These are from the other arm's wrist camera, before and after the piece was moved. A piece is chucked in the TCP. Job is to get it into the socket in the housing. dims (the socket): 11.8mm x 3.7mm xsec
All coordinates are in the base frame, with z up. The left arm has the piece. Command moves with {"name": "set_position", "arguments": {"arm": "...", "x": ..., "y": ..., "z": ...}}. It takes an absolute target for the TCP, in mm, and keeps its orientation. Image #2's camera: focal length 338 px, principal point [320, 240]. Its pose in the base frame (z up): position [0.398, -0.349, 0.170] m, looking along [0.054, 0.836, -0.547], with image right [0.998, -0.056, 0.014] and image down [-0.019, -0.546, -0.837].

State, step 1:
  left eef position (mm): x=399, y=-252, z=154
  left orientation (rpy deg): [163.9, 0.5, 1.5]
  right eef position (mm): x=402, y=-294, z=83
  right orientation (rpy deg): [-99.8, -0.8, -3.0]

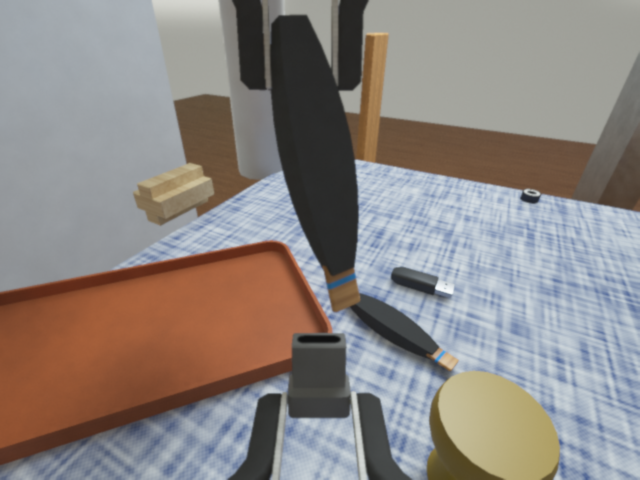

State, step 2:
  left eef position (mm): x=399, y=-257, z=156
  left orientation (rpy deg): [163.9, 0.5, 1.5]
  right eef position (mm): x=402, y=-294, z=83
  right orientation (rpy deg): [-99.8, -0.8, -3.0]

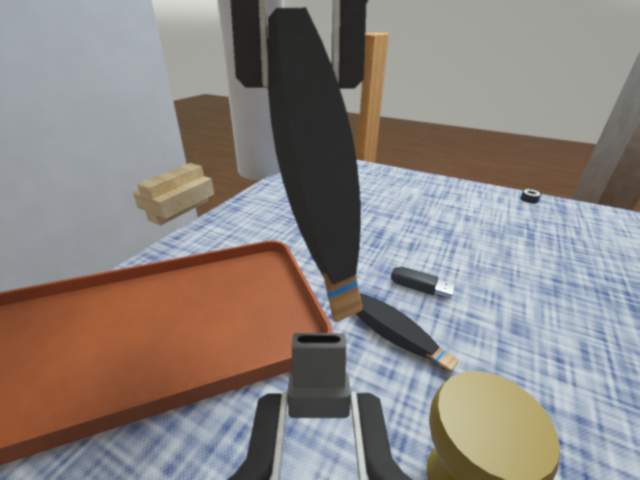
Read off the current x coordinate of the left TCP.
399 mm
